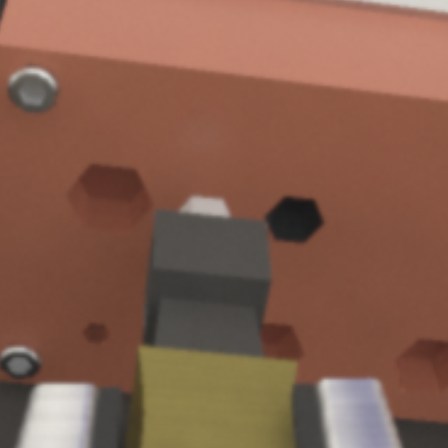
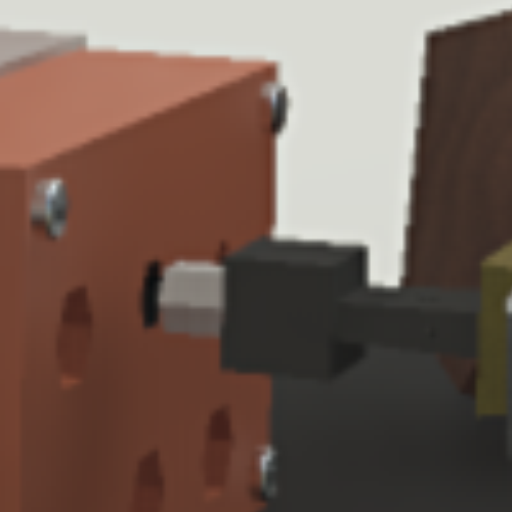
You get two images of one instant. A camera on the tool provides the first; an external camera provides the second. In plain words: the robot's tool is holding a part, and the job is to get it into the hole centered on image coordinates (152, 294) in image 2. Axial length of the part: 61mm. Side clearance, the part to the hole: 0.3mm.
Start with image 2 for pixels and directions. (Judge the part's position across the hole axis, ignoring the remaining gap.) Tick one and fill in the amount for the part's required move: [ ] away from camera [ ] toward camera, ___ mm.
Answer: Away from camera, 14 mm
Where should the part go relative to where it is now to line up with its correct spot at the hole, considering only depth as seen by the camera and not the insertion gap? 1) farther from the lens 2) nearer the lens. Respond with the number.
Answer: 1
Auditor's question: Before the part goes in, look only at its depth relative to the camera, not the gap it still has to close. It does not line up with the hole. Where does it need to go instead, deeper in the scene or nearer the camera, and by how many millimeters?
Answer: Deeper in the scene, 14 mm
